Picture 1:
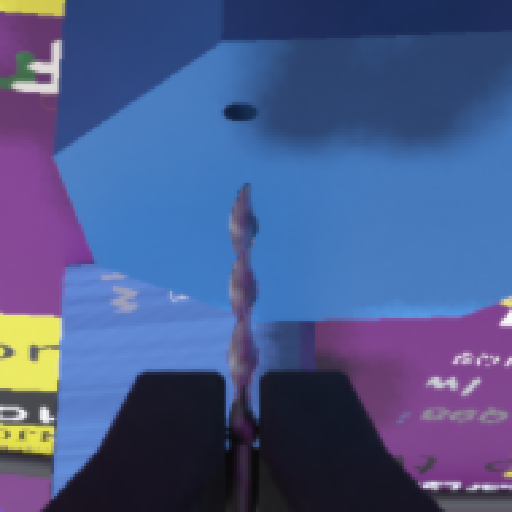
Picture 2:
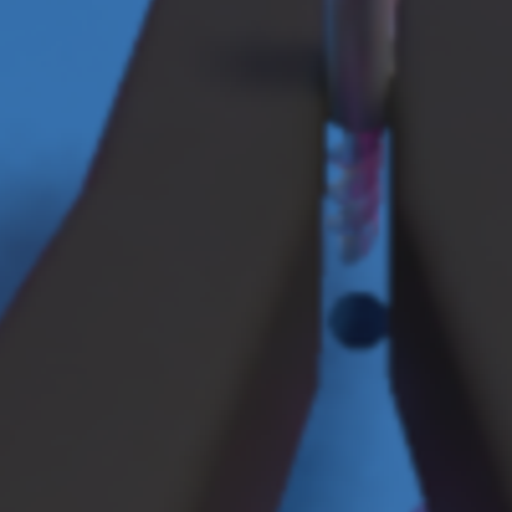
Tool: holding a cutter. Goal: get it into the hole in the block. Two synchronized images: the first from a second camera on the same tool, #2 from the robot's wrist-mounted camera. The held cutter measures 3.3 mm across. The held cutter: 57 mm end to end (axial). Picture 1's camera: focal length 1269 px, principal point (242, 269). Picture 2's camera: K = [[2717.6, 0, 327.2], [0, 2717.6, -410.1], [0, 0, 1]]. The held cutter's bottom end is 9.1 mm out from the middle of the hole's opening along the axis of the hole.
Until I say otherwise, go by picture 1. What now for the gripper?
Tilt the cutter's back end 5 degrees away from the camera, pivoting on its leading end. Move the cutter 2.4 mm towards the camera. Then push it straight in.
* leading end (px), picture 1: (244, 191)
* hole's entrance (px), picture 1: (240, 112)
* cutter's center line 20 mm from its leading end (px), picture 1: (243, 346)
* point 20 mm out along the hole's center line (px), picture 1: (239, 268)
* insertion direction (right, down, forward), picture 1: [0.00, -0.91, 0.42]
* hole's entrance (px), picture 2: (359, 320)
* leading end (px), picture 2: (352, 240)
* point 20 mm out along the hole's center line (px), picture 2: (360, 221)
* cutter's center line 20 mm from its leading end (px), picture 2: (355, 161)
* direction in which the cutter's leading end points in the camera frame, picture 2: [0.00, 0.44, 0.90]
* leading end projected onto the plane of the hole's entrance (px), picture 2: (352, 284)
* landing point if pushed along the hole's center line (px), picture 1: (244, 123)
